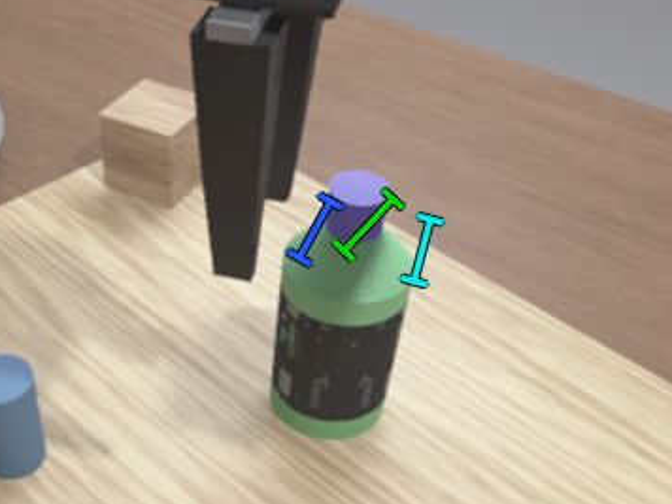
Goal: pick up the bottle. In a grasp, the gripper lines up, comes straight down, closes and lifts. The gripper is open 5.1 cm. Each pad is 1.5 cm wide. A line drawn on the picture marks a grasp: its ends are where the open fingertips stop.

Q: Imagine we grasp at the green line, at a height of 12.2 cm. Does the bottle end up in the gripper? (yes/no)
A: yes
